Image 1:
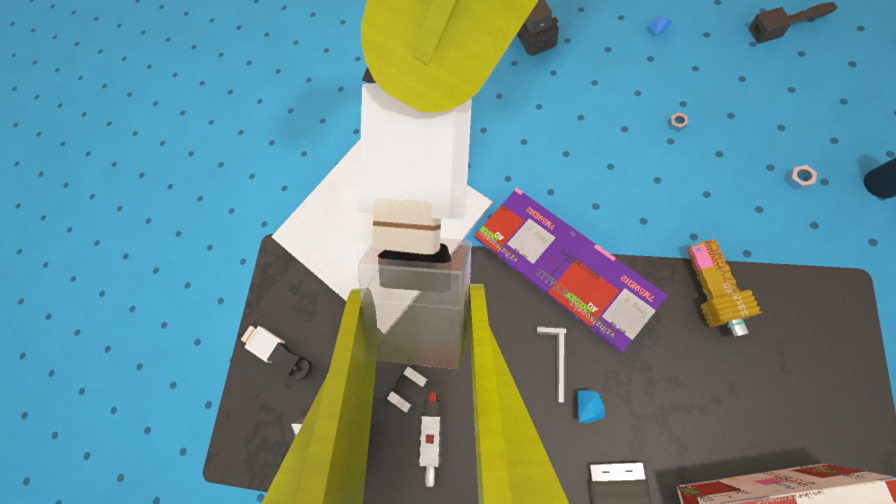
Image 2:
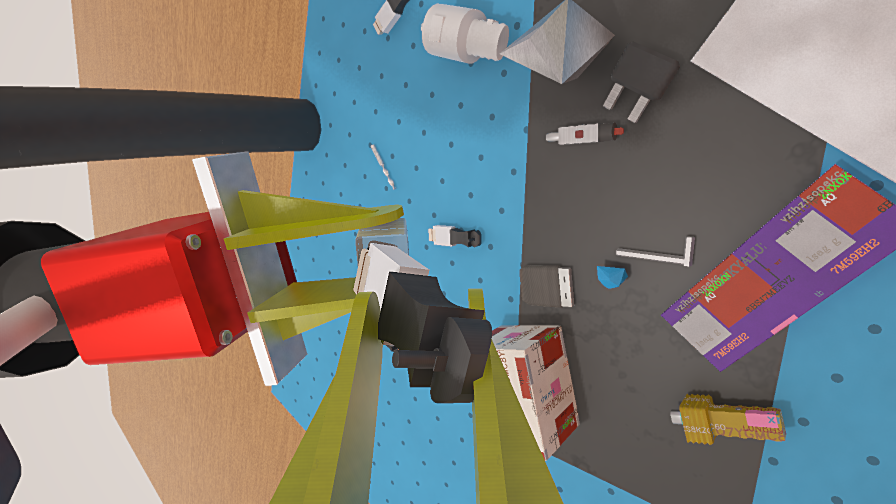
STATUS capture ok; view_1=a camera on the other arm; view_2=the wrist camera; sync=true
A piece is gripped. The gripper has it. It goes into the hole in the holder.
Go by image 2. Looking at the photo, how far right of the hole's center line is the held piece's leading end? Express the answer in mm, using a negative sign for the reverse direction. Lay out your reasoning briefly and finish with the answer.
Tip at (369, 271), hole at (384, 269)
Gap along the axis ≈ 2.3 mm
Pushed straight in, it lands at (370, 268)
Its miss has a component of 14.1 px left
Scale that way ≈ 3.31 px/mm
Offset = 14.1 / 3.31 = 4.3 mm
So: -4.3
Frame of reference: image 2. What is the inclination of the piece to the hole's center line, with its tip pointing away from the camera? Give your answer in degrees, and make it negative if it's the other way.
4
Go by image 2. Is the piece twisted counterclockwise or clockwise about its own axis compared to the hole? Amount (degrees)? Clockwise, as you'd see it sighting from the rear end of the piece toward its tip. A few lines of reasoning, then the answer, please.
Across its tip, its midline runs from (365, 291) to (373, 250)
Matched to the hole, that would run from (371, 291) to (367, 250)
So it's rolled about 17° clockwise
So: 17° clockwise
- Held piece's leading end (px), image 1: (410, 249)
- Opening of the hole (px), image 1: (417, 250)
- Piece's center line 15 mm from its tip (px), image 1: (413, 173)
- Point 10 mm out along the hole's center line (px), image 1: (416, 205)
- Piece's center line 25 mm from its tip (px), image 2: (397, 298)
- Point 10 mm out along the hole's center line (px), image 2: (383, 280)
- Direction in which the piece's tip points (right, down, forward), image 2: [-0.43, -0.24, 0.87]
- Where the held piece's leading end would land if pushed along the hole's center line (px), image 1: (410, 259)
